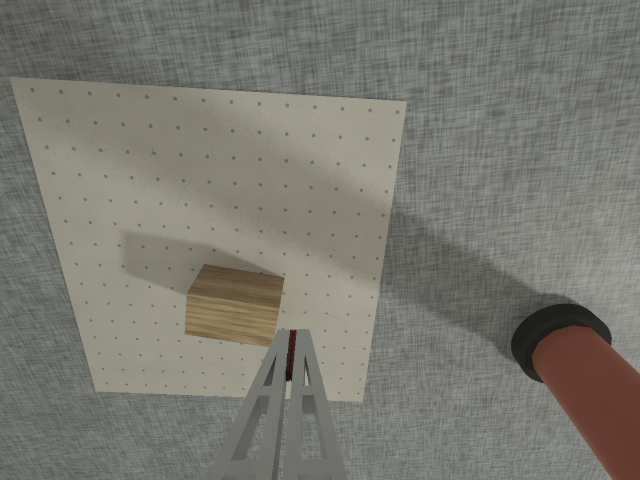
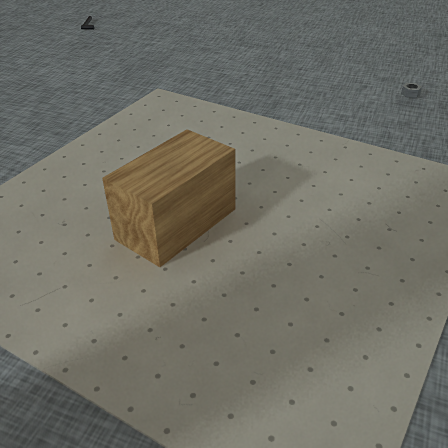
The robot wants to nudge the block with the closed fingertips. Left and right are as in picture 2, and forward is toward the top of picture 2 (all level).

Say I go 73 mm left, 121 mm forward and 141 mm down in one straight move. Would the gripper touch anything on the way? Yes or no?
No
